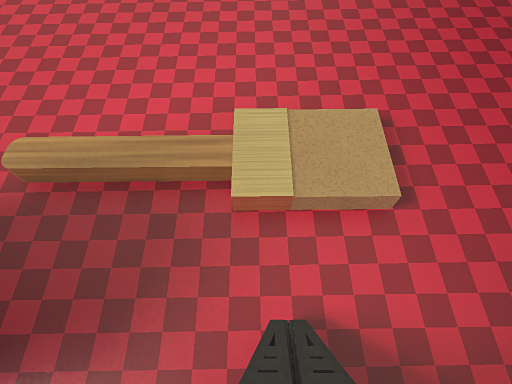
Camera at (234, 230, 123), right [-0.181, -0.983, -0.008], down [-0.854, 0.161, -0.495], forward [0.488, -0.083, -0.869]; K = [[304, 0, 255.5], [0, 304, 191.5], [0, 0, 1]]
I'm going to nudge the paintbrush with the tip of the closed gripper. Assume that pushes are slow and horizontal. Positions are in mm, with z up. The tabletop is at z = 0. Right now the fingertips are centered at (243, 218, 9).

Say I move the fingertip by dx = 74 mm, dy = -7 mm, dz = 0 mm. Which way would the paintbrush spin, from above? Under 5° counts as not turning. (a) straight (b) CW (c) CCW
c
